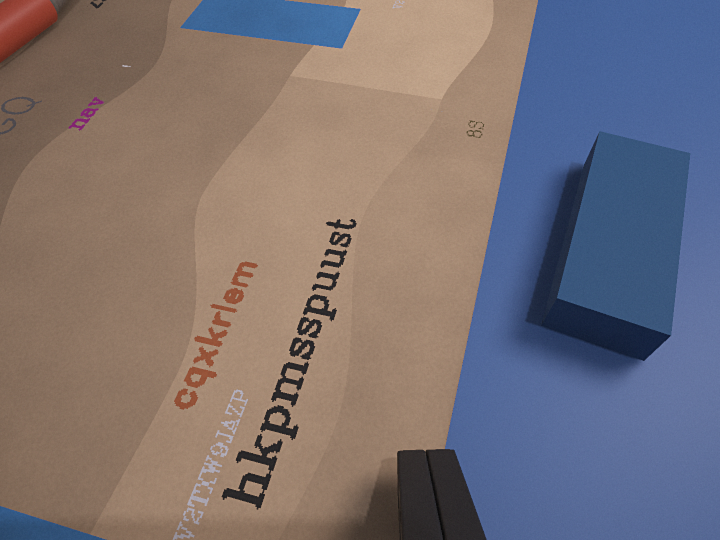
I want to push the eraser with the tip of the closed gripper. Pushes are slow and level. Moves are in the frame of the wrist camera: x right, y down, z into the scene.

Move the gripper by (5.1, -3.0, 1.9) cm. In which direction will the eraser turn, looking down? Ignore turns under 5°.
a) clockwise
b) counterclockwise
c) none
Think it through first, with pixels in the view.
The push goes from (424, 463) to (639, 297).
In the view, it goes mostly right.
The center of mass is at (619, 234).
The push's line passes below the center of mass.
Pushing right, below the center of mass, turns it counterclockwise.
Answer: b

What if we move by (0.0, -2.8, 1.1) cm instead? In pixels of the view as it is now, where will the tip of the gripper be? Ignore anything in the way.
(418, 310)
